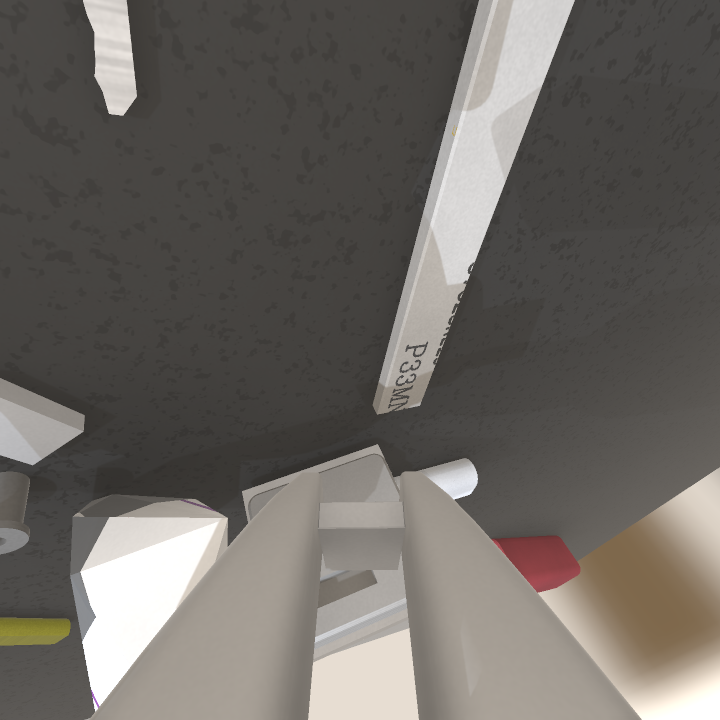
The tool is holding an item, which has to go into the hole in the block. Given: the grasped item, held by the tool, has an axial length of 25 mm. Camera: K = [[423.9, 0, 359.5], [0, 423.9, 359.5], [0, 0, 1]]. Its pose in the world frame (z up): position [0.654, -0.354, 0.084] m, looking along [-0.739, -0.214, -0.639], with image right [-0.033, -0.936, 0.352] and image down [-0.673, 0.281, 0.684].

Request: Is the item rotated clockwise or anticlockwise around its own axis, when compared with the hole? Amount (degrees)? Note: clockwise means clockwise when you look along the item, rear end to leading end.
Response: 20° clockwise
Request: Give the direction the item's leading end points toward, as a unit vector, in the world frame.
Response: [-1.00, 0.03, 0.00]
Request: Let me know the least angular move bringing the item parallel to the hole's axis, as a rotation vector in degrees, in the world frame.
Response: [0, 0, 1]
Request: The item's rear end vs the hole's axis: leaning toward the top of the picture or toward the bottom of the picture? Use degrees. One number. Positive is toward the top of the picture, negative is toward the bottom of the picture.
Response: 0
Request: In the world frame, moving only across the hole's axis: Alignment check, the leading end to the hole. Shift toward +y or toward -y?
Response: +y
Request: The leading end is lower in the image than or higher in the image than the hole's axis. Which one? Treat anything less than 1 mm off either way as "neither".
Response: lower
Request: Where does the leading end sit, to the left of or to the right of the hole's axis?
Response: right
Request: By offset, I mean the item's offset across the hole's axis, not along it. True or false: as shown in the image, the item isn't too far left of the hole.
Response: True
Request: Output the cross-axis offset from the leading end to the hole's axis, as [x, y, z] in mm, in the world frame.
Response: [0.0, 4.5, -6.2]
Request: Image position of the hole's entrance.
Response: (343, 582)
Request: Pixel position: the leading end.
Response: (361, 558)
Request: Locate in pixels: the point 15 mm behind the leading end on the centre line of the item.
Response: (361, 534)
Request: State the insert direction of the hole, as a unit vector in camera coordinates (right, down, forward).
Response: [0.03, 0.67, 0.74]
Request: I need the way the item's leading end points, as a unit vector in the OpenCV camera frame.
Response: [0.01, 0.68, 0.73]
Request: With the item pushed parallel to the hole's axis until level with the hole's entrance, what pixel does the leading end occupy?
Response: (365, 597)
